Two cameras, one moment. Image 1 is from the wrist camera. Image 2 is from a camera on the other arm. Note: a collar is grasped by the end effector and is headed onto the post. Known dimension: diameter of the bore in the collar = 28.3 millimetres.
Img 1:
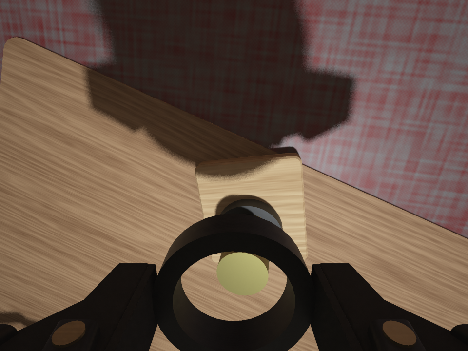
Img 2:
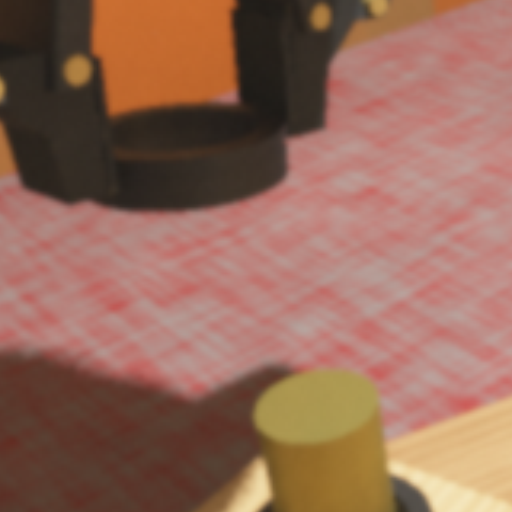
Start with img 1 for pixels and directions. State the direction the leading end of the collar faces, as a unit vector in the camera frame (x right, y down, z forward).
[0.00, -0.28, 0.96]
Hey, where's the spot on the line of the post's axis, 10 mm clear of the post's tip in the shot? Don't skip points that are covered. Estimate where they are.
[239, 291]
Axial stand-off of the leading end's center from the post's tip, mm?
37.9 mm
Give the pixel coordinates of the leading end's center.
[233, 278]
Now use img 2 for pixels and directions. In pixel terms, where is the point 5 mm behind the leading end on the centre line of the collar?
[183, 153]
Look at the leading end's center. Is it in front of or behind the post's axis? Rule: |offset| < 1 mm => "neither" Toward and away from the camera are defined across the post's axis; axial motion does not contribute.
Behind
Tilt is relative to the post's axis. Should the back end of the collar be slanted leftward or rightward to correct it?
It should be slanted leftward.
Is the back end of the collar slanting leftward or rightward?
It slants rightward.
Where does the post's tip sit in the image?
[317, 404]
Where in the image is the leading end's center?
[186, 178]
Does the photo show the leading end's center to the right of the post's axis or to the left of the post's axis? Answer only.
Left
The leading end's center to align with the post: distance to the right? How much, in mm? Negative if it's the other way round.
15.5
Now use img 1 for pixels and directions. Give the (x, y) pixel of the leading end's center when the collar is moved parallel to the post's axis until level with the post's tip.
[246, 213]
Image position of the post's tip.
[242, 274]
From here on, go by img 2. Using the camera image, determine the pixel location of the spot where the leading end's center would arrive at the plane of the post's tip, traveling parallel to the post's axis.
[221, 349]
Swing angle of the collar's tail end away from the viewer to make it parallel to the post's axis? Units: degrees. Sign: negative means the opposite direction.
-7
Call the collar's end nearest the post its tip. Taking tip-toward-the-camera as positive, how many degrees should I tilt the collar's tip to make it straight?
-7 degrees
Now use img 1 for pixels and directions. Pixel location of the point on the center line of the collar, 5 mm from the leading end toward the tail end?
[233, 291]
